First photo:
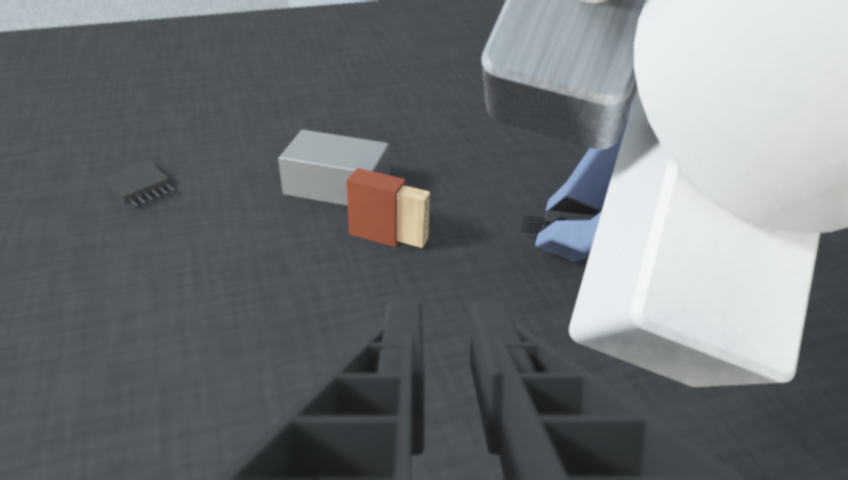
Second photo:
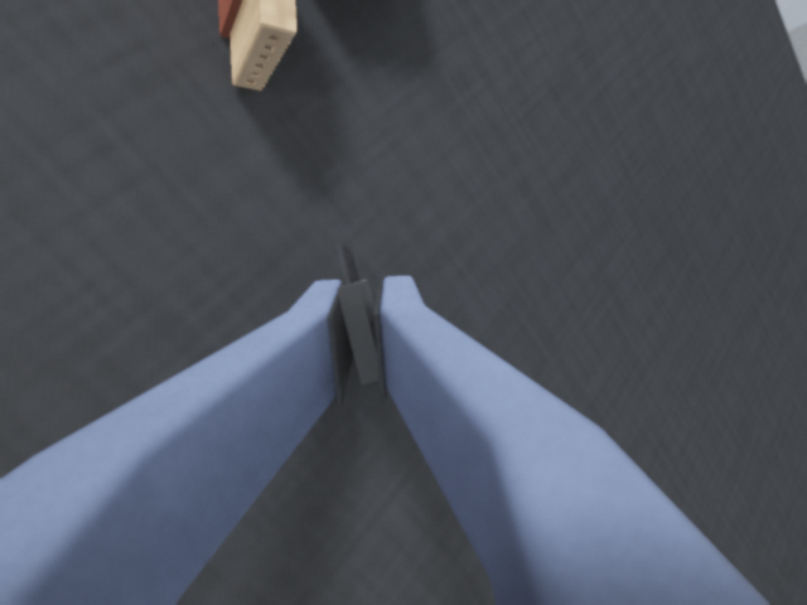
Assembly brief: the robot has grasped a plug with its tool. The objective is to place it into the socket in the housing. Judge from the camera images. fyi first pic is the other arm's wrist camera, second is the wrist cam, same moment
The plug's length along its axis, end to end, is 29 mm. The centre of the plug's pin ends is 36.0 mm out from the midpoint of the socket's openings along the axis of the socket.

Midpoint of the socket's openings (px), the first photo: x=426, y=220
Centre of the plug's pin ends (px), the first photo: x=522, y=222
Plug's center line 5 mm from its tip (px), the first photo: x=534, y=224
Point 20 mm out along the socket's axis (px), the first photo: x=473, y=232
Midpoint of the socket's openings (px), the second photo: x=261, y=62
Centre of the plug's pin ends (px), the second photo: x=343, y=245
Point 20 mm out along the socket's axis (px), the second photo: x=266, y=161
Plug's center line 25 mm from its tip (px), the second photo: x=371, y=355
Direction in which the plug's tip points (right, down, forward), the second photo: [-0.24, -0.97, -0.07]
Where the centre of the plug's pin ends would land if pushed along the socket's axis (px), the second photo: x=335, y=83
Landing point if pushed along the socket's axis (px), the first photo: x=440, y=202
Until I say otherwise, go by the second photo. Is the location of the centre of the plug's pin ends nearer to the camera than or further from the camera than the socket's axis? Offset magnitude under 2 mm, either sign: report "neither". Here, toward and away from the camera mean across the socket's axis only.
Further
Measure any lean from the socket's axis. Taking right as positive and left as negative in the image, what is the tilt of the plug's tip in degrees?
-12°
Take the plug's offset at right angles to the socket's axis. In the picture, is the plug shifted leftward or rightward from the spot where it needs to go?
It's shifted rightward.
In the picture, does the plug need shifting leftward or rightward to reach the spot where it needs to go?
It needs shifting leftward.
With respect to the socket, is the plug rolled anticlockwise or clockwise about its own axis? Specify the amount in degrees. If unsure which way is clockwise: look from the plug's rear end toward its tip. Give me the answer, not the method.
Anticlockwise, 32°
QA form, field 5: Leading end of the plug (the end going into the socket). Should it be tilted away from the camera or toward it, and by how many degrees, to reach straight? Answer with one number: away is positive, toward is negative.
4°
